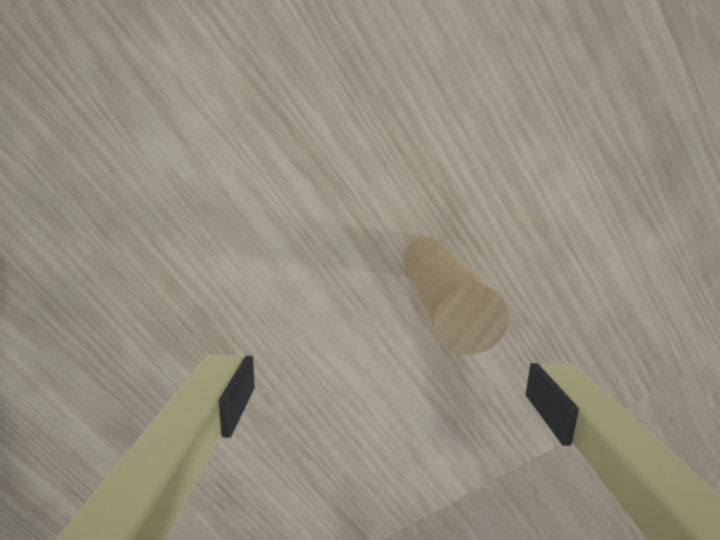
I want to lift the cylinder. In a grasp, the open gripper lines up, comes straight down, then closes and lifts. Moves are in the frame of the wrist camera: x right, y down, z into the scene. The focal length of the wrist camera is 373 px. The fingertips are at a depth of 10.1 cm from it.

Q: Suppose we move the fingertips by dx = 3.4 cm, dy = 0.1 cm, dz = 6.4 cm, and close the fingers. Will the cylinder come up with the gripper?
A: No

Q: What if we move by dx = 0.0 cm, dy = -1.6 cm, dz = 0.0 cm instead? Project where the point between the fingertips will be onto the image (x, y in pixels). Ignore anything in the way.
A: (391, 315)

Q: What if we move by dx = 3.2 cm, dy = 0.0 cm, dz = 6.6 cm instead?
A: (450, 333)

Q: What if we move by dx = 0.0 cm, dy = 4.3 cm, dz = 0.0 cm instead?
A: (391, 534)

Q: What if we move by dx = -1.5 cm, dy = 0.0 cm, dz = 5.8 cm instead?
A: (344, 336)

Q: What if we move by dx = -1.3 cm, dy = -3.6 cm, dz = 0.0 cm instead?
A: (341, 242)

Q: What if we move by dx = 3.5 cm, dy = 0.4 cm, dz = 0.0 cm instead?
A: (520, 390)

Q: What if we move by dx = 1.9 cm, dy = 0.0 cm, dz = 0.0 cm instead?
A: (462, 375)

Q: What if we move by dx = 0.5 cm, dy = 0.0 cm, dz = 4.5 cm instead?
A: (393, 342)
